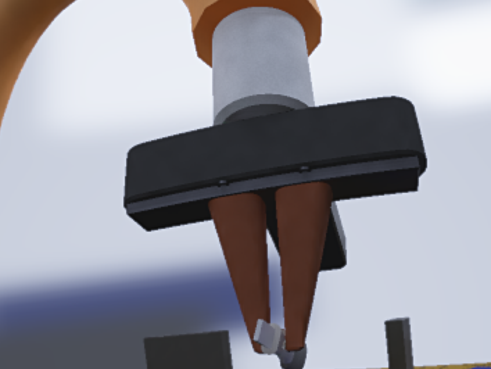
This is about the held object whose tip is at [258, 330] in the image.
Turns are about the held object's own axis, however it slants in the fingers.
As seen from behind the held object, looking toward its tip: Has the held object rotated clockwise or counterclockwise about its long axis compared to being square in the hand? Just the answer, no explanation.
Counterclockwise

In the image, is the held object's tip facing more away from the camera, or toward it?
Toward

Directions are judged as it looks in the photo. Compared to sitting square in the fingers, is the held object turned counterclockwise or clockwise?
Clockwise
